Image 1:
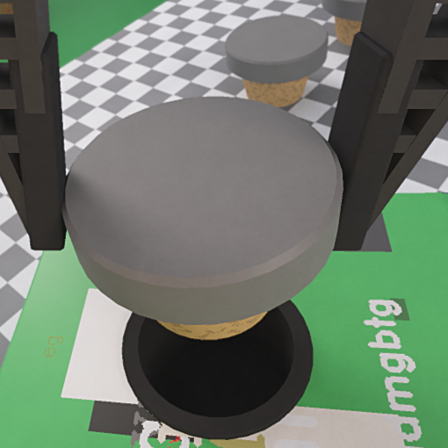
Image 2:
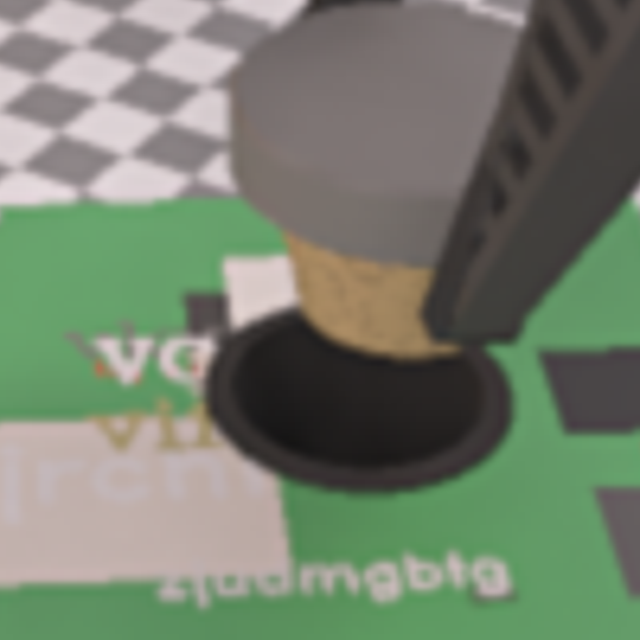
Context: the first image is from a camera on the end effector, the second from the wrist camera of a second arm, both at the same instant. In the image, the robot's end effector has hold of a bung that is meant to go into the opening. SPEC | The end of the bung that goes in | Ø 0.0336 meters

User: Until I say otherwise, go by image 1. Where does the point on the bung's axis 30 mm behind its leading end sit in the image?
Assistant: [193, 173]

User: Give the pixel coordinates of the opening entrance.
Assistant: [213, 340]

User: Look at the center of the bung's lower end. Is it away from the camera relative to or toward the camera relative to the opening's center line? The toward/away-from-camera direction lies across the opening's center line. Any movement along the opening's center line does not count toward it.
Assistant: Away

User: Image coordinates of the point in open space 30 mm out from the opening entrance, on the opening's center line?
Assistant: [202, 253]

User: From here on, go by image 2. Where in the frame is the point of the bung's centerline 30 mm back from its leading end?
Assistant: [415, 93]

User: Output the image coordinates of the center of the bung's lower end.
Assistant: [402, 290]

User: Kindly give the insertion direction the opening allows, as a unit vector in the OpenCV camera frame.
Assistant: [0.00, 0.87, 0.50]

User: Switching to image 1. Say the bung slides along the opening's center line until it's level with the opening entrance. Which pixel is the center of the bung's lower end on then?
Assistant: [212, 320]

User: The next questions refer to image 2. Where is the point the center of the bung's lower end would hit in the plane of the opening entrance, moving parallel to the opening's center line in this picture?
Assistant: [395, 384]

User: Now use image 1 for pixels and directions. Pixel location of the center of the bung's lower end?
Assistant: [207, 280]

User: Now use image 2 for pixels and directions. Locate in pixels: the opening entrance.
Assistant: [358, 387]

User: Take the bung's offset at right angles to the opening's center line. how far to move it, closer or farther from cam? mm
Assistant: closer, 1.4 mm

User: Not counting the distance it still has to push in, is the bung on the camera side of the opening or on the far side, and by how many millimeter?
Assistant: On the far side, 1.4 mm.
